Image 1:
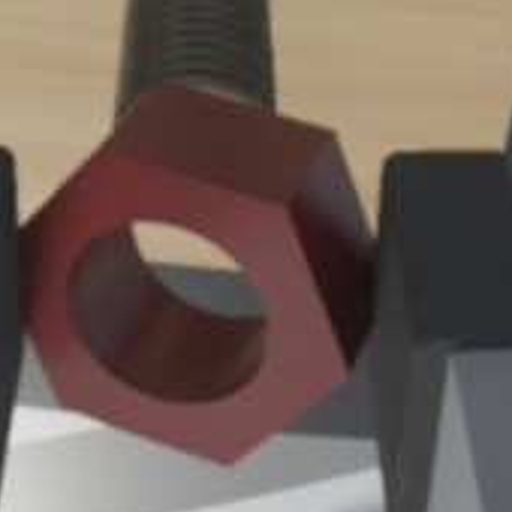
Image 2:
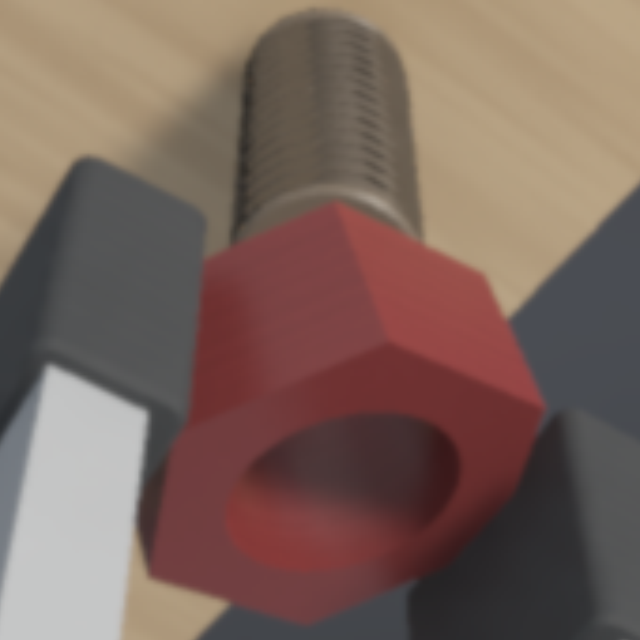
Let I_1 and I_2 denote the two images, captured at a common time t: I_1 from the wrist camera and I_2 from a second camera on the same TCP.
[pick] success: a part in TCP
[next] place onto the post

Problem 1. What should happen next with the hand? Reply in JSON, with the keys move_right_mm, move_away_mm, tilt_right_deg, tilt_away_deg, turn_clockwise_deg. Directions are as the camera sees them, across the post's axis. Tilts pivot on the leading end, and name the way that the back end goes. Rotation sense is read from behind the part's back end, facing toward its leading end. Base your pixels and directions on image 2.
{"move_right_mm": 2.3, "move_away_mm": 1.1, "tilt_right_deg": -14, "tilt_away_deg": -15, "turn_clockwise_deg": 0}

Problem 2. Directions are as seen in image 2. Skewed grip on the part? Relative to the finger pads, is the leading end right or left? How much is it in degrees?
20° left
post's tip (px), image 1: [195, 153]
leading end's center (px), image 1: [224, 233]
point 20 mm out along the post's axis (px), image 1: [192, 285]
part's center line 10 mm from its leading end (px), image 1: [181, 293]
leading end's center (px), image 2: [296, 352]
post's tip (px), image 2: [327, 275]
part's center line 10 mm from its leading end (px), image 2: [331, 455]
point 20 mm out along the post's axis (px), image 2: [328, 420]
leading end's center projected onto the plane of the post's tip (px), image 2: [297, 263]
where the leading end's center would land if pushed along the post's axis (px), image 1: [223, 151]

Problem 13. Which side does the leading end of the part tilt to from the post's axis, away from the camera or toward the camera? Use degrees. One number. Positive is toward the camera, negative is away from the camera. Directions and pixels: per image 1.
-5

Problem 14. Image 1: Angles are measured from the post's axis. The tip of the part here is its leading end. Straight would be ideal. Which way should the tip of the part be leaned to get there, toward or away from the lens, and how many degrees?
Toward the lens, 5°
